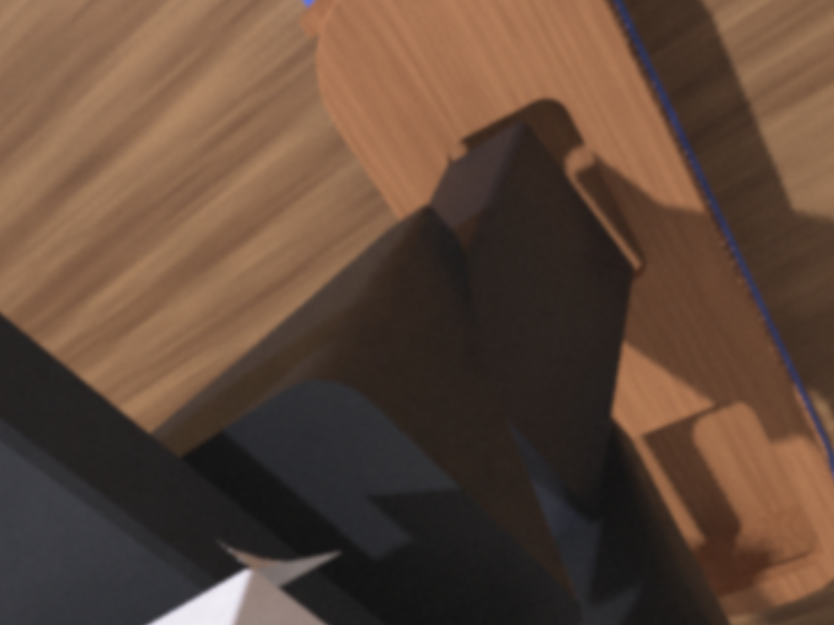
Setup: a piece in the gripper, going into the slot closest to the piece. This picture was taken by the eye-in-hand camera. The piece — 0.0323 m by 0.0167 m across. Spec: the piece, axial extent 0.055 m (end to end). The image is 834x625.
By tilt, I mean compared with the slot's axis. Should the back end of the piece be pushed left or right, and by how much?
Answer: Right, 10°
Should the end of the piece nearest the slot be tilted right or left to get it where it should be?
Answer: left
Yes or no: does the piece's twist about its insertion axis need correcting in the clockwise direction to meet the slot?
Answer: Yes
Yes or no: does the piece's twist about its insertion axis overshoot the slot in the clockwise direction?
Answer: No
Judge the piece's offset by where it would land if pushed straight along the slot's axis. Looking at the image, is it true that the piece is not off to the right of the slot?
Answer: Yes
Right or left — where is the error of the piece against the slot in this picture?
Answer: Left
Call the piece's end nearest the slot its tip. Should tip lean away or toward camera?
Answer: away
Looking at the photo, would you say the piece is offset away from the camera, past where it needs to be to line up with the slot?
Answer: No
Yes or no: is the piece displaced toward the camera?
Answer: Yes
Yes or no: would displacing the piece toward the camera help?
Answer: No
